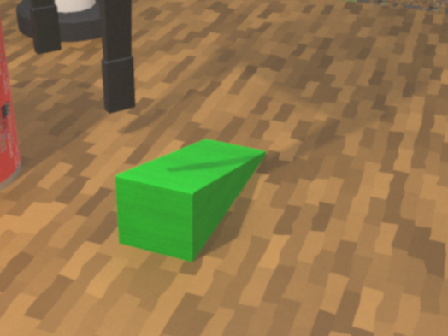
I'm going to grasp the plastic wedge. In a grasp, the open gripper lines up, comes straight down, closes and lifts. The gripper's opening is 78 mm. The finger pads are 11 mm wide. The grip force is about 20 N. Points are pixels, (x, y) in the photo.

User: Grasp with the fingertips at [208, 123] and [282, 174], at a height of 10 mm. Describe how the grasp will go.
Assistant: It slips out as the fingers close.
